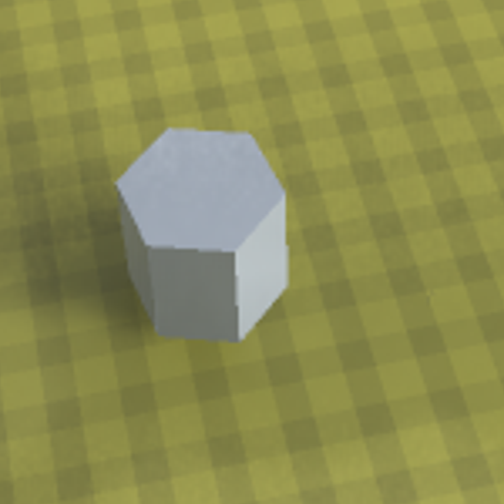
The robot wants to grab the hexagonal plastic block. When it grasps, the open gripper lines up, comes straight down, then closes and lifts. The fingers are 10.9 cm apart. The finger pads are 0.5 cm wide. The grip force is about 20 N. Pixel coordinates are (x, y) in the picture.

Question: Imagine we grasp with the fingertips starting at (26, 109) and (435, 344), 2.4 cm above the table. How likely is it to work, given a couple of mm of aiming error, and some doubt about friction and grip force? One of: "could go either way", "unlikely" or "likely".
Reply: likely
